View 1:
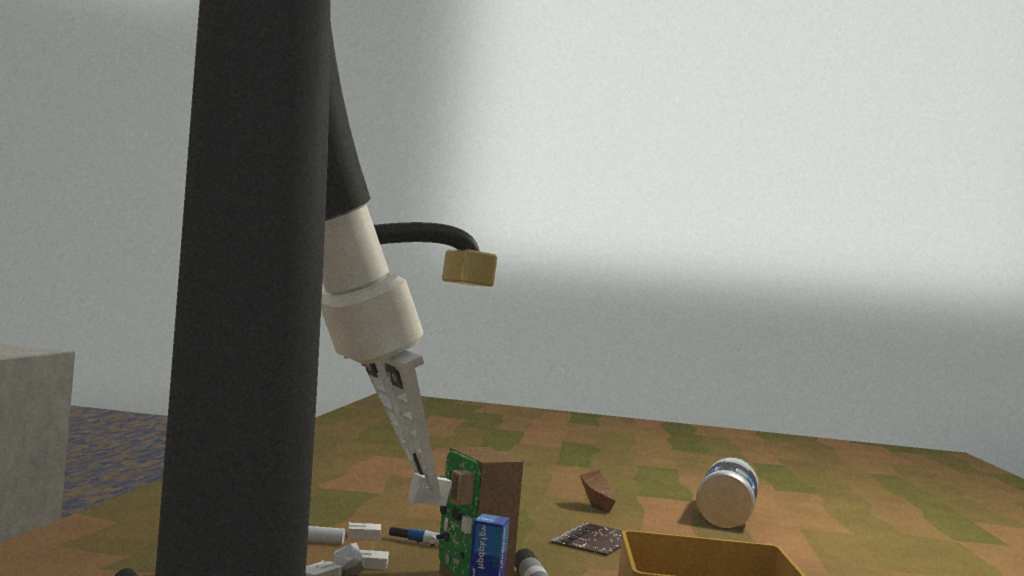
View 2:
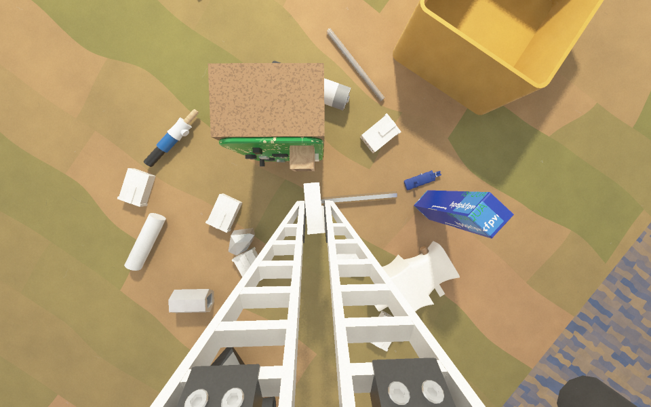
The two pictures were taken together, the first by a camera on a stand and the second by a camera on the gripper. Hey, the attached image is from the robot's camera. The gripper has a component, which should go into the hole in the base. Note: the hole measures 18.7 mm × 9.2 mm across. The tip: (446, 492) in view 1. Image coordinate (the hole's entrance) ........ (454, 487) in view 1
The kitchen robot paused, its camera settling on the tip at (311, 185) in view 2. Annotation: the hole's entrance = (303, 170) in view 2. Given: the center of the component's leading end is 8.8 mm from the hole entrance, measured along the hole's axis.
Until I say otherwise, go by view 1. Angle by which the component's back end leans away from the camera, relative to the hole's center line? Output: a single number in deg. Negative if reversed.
-7.0

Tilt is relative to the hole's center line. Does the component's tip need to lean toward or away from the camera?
It needs to lean toward the camera.

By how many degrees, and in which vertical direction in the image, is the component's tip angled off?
7.9° down

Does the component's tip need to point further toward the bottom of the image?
No

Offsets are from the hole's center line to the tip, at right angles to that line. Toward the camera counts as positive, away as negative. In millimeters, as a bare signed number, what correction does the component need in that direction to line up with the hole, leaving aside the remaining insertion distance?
-4.0

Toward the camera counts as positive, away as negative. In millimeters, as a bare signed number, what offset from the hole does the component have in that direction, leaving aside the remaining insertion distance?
4.0

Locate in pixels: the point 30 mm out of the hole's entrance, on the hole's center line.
(416, 489)

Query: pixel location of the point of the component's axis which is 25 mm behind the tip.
(416, 488)

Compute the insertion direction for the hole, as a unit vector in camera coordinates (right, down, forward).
[0.86, 0.07, 0.50]

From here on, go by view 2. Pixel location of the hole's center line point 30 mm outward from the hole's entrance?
(304, 222)

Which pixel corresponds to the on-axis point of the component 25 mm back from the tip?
(315, 229)

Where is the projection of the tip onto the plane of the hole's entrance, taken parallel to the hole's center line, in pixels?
(311, 170)

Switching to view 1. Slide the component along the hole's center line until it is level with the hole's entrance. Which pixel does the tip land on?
(457, 491)

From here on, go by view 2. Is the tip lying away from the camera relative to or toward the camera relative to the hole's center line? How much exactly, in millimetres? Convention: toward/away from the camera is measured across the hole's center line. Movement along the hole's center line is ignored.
Away, 1.5 mm
